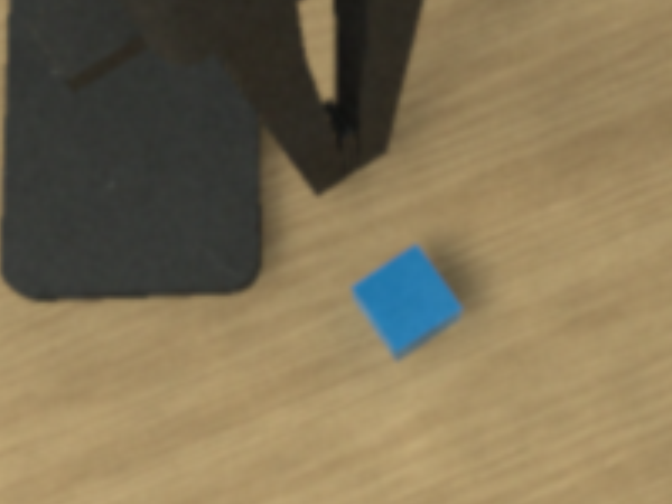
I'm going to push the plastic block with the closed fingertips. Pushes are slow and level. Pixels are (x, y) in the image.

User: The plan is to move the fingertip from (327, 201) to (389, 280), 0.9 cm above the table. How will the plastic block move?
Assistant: It slides along with almost no turn.
